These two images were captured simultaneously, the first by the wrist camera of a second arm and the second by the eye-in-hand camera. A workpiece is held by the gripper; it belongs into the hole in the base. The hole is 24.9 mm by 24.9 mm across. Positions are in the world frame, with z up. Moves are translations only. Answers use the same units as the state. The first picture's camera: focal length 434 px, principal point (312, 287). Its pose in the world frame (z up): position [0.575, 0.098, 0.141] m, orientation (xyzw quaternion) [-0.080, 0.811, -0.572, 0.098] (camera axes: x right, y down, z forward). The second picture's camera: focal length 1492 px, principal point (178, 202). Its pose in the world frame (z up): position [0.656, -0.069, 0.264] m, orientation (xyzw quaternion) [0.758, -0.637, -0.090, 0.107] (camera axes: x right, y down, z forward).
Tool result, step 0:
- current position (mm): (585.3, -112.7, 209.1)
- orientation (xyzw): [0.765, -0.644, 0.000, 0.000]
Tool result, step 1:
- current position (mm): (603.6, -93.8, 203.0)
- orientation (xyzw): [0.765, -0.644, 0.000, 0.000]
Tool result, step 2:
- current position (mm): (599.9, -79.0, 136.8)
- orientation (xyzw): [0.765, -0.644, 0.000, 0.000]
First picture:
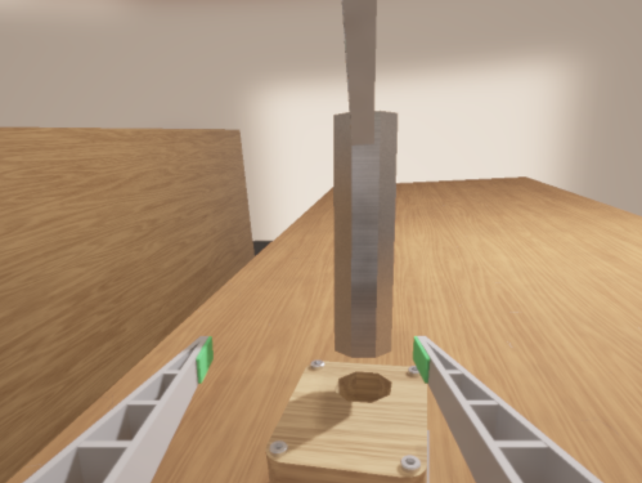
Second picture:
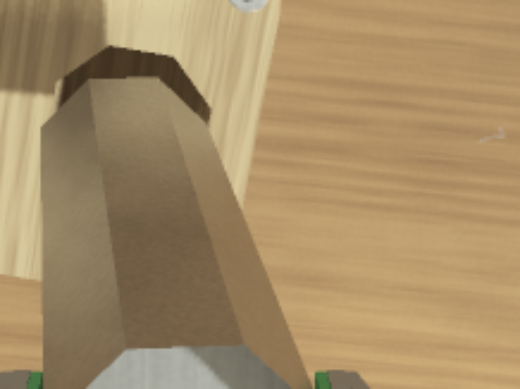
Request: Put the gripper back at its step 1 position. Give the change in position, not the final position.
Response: (3.7, -14.8, 66.2)

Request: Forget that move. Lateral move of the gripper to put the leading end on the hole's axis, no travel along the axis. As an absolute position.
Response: (600.0, -79.0, 136.8)

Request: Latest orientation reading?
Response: [0.765, -0.644, 0.000, 0.000]
